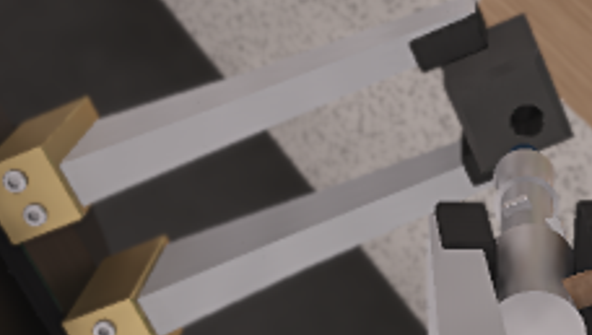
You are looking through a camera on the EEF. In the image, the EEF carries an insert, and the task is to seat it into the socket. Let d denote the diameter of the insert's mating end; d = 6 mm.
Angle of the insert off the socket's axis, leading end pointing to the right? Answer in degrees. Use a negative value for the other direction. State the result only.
+4
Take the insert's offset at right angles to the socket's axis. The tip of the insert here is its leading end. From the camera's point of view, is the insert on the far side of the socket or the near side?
The far side
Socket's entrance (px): x=527, y=121
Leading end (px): x=523, y=158
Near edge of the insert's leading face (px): x=519, y=143
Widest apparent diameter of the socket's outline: 35 px
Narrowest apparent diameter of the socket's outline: 32 px
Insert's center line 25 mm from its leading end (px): x=527, y=221
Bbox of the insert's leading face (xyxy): [507, 143, 540, 173]
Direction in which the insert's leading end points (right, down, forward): [0.06, -0.33, 0.94]
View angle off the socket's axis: 21°
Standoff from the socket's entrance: 10.5 mm
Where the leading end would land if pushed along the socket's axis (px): x=518, y=137
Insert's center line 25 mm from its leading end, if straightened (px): x=538, y=219
